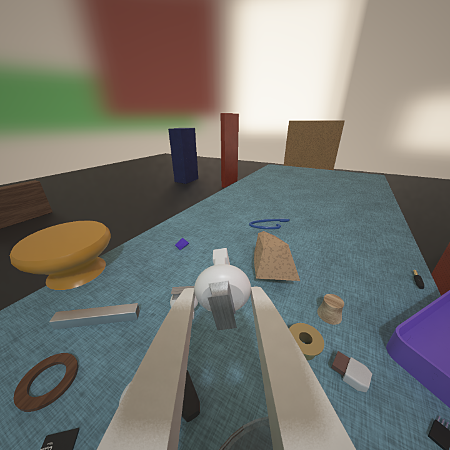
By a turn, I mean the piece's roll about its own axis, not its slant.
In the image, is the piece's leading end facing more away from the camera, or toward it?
Away
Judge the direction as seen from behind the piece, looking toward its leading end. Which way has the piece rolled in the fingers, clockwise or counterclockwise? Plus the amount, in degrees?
Counterclockwise, 9 degrees
